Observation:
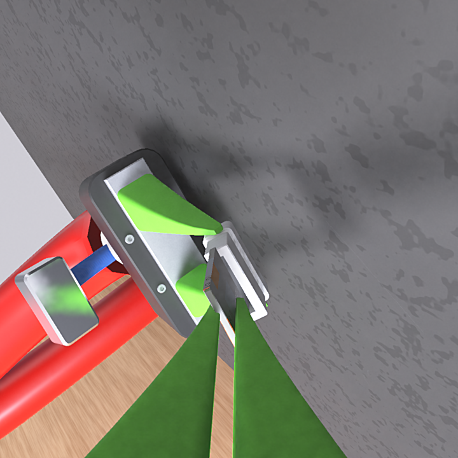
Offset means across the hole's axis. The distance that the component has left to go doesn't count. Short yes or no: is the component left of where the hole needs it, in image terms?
Yes
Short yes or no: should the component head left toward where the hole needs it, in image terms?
No
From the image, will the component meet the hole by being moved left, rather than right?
No
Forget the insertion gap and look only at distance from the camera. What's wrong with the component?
Too close to the camera.
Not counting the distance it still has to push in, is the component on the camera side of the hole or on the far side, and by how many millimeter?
On the camera side, 4.9 mm.
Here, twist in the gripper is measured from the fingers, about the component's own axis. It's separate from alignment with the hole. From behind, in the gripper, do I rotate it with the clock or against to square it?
with
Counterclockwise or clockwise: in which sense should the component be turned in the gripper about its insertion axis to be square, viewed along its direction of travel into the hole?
Clockwise
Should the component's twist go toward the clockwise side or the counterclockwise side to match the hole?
counterclockwise
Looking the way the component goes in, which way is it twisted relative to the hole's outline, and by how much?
Clockwise, 2°
